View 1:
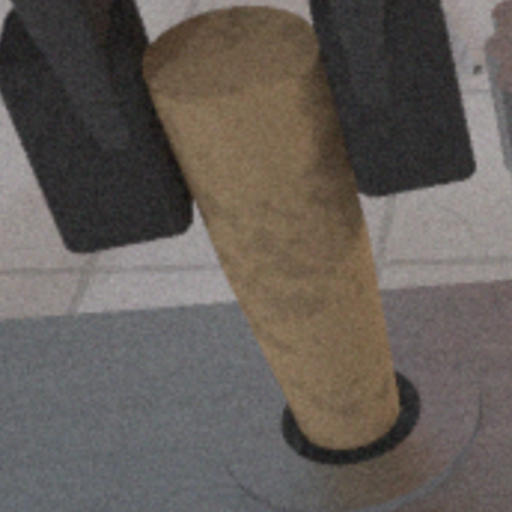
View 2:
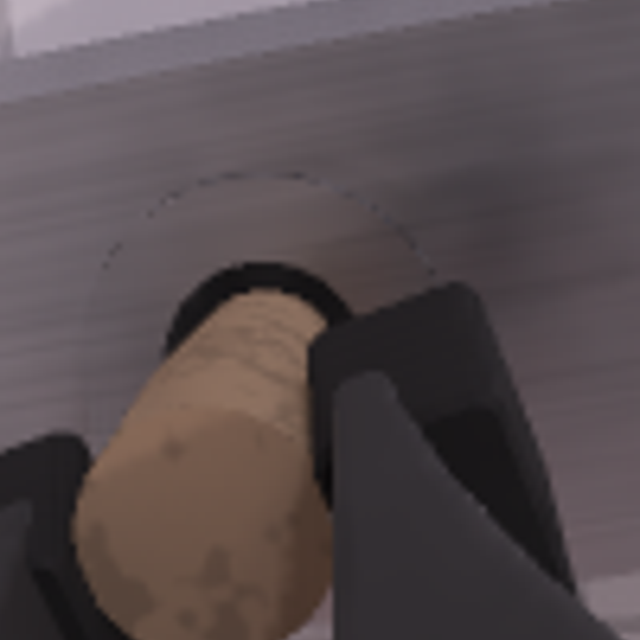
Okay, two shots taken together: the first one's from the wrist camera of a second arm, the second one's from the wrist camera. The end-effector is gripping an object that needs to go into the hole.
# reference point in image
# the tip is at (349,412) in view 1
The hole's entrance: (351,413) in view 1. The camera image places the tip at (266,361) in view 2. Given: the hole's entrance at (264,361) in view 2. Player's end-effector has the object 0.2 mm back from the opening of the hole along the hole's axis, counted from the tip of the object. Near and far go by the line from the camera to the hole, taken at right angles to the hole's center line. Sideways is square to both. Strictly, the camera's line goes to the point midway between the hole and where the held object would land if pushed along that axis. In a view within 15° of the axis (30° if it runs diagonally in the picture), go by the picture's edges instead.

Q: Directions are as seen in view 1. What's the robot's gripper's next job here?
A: It's lined up and straight, so guide it straight in.
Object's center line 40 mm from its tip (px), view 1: (236,68)
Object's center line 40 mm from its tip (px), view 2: (209,529)
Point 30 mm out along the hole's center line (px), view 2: (226,476)
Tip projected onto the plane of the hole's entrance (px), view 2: (266,361)
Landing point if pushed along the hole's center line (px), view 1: (350,413)
